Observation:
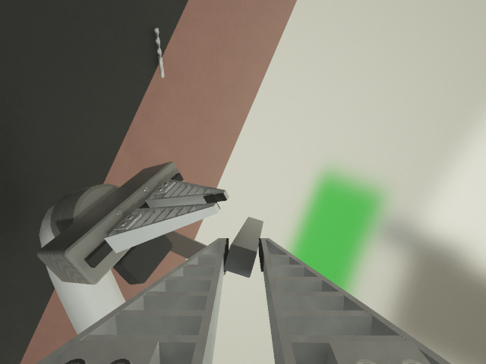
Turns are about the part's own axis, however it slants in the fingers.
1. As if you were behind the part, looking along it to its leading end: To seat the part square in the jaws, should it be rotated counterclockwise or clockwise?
Counterclockwise

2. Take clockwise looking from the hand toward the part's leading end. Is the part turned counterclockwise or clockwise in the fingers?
Clockwise

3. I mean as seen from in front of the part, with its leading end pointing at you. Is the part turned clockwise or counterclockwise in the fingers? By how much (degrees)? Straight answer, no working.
16° counterclockwise

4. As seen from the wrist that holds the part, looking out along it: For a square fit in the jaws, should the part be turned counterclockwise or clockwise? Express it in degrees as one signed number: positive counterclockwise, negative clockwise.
+16
